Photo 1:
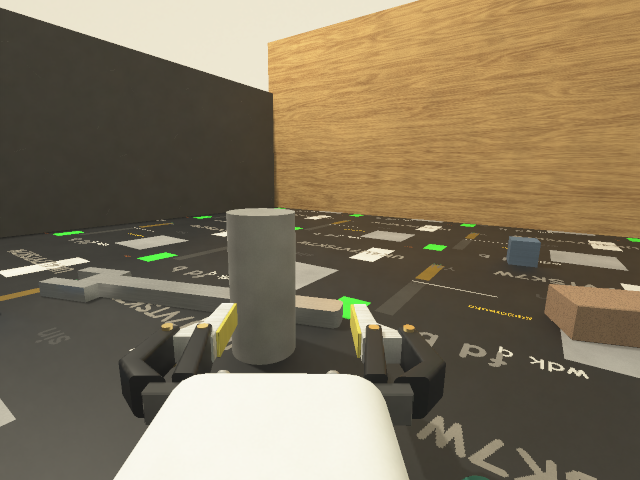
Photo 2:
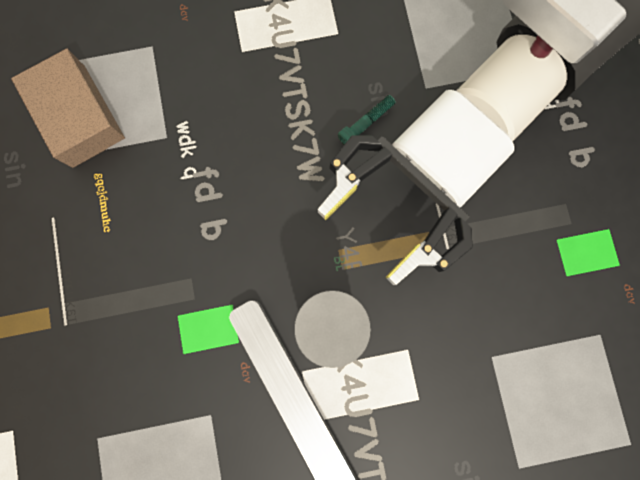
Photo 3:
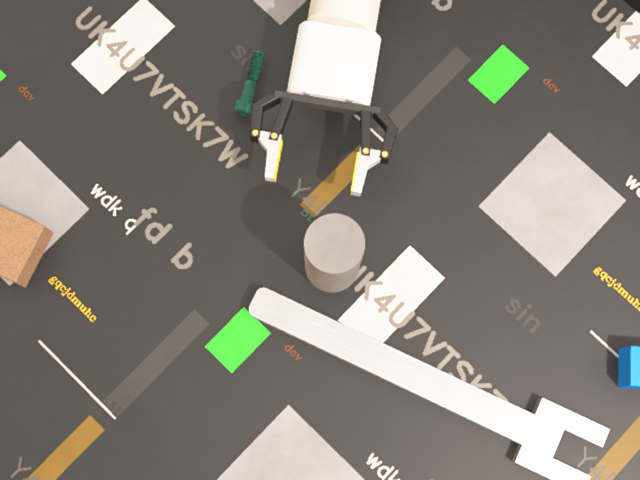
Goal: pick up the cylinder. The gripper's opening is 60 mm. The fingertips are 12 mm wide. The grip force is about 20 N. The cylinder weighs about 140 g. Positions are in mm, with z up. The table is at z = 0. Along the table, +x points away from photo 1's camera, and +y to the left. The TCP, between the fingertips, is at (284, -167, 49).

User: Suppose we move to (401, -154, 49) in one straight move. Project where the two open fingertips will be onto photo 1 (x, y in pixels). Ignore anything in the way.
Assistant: (256, 257) and (324, 258)

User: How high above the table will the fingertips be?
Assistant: 49 mm

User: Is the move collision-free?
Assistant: No.

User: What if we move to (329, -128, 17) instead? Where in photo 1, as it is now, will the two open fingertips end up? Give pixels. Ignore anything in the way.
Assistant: (199, 328) and (286, 329)

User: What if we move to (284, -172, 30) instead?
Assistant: (248, 345) and (359, 345)

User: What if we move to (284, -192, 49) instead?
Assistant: (286, 314) and (398, 315)
